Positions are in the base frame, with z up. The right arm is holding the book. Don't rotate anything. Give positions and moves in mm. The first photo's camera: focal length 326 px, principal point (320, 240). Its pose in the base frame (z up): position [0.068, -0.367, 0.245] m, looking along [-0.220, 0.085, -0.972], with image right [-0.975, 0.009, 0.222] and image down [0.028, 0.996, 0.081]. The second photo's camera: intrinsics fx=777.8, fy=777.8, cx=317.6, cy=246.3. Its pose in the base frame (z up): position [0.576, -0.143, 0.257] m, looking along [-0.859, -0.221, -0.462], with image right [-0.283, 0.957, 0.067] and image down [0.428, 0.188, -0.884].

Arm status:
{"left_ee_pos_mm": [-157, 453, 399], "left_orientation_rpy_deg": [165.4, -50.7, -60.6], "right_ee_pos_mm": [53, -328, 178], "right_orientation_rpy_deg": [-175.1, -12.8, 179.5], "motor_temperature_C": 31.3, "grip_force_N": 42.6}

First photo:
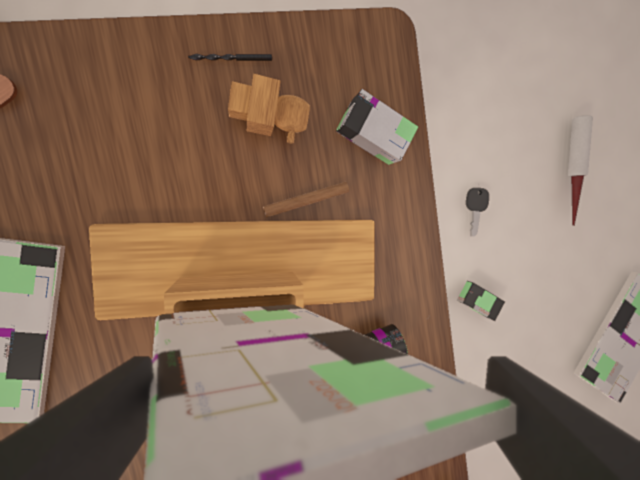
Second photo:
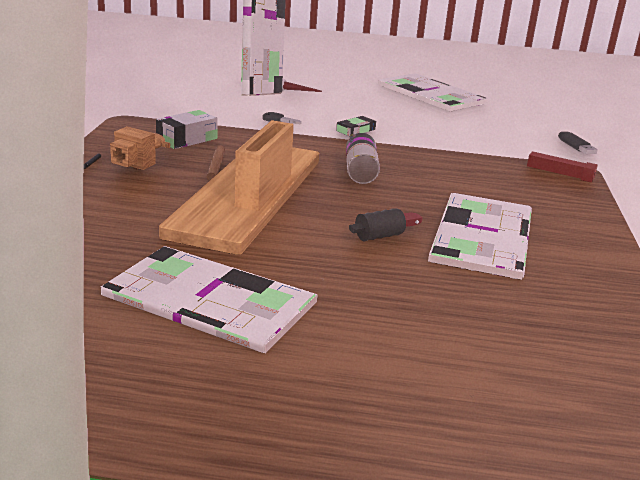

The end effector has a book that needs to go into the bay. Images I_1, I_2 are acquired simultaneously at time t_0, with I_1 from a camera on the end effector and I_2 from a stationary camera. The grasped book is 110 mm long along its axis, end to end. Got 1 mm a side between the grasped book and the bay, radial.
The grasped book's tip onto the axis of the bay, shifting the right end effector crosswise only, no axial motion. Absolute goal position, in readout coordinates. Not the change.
[52, -324, 178]

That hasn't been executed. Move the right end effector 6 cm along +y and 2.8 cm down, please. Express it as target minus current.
[0, 60, -28]
